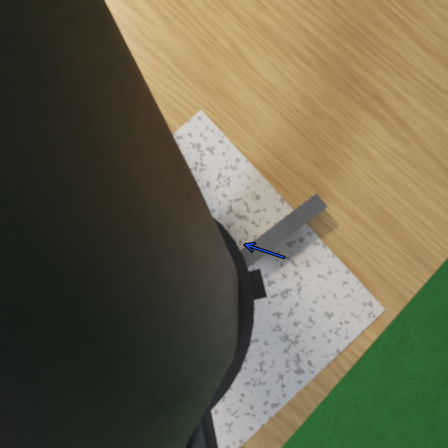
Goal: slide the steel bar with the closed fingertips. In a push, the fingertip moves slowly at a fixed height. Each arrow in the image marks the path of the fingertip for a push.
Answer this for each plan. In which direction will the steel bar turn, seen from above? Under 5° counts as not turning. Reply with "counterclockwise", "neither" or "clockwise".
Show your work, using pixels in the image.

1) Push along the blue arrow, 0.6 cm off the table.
Center of mass: (270, 238)
Path: (284, 257) to (245, 244)
Looking along the push, its line passes 1.4 cm left of the center of mass.
Pushing on the left turns it clockwise.
Answer: clockwise
